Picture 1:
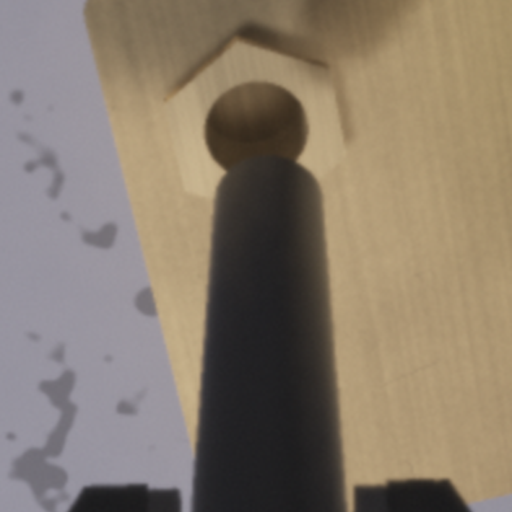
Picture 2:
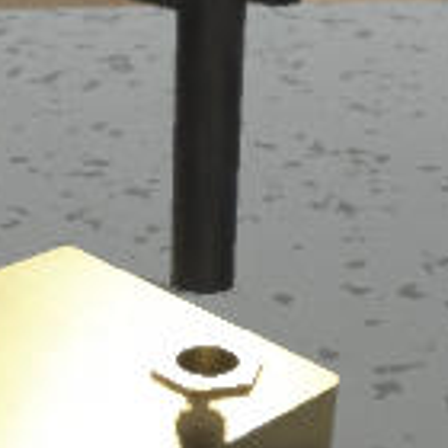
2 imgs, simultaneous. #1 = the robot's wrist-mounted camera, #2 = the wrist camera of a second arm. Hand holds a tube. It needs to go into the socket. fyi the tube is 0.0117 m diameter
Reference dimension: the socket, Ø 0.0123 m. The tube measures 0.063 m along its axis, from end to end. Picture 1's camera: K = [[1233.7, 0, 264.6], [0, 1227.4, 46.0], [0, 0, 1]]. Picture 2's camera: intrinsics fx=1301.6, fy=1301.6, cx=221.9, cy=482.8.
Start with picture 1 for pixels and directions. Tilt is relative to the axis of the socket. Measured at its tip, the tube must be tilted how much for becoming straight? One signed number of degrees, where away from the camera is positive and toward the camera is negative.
+6°
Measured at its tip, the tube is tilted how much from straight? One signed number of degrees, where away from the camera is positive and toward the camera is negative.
-6°
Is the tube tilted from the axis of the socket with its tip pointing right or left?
Right
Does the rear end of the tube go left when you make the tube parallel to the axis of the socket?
No
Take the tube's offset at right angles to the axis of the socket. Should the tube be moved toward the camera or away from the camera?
toward the camera
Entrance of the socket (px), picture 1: [256, 130]
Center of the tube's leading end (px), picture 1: [268, 202]
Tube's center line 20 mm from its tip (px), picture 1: [268, 318]
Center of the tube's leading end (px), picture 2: [202, 284]
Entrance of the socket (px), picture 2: [207, 360]
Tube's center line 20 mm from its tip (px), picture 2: [205, 174]
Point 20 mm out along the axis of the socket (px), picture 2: [211, 262]
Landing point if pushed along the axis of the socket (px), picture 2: [199, 355]
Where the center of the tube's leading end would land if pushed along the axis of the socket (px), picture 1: [256, 150]
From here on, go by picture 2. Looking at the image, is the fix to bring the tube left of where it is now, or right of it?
The fix is to bring it right.
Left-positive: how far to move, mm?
-1.5 mm
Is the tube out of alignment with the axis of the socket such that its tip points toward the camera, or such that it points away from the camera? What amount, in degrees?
9° toward
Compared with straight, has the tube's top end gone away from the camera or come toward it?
Away
